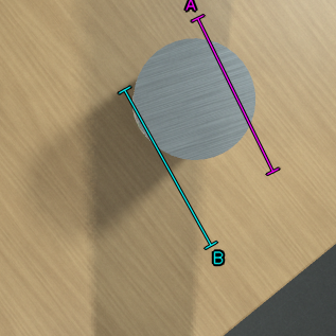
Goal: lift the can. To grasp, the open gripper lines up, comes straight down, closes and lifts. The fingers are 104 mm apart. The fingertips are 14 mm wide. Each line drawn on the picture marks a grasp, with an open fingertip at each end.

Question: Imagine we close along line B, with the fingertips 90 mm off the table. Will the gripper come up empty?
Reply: Yes.
